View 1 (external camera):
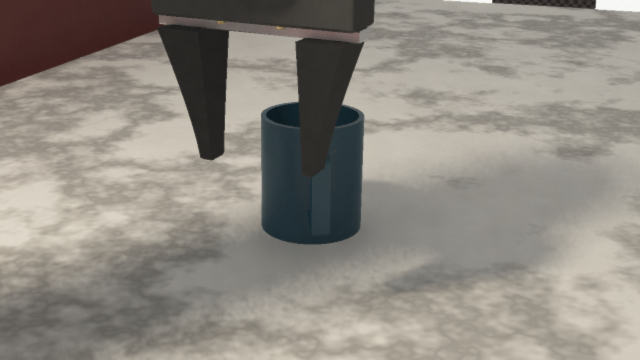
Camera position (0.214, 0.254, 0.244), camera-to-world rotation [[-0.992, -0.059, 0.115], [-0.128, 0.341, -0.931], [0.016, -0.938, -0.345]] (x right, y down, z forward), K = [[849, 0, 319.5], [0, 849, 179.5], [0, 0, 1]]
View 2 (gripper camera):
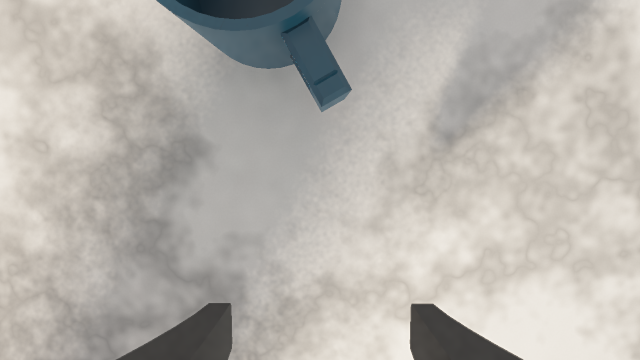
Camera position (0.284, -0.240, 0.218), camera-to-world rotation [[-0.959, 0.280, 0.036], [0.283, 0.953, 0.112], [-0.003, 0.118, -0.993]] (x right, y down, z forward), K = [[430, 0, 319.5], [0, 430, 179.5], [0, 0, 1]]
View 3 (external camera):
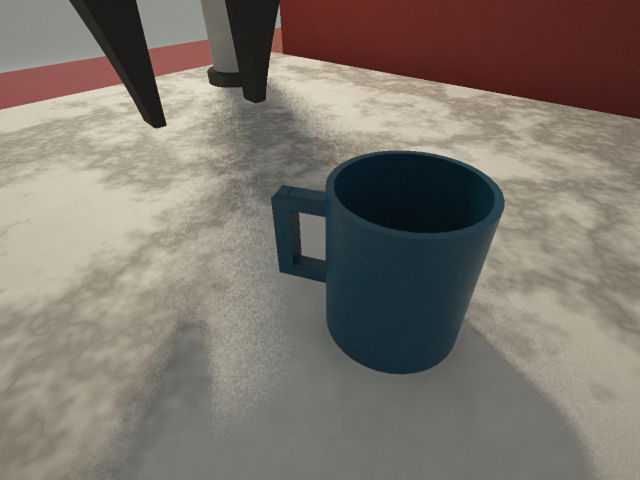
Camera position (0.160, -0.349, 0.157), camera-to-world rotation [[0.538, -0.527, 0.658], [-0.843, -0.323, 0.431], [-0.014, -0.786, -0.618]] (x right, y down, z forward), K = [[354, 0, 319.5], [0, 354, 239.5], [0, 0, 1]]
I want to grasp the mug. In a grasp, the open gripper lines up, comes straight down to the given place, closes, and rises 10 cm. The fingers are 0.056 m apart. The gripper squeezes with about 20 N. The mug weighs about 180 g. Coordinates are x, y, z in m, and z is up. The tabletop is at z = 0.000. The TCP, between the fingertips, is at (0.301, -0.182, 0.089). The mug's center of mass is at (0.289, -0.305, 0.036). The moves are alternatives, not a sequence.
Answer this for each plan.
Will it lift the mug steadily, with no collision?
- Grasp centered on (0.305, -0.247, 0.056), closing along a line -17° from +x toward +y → No.
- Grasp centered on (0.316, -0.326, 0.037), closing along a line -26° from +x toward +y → Yes.
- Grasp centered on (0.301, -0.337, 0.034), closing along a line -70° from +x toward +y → Yes.
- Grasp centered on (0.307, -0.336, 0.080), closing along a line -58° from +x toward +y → Yes.
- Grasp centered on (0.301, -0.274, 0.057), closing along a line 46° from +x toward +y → Yes.
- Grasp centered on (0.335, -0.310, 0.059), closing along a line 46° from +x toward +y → No.
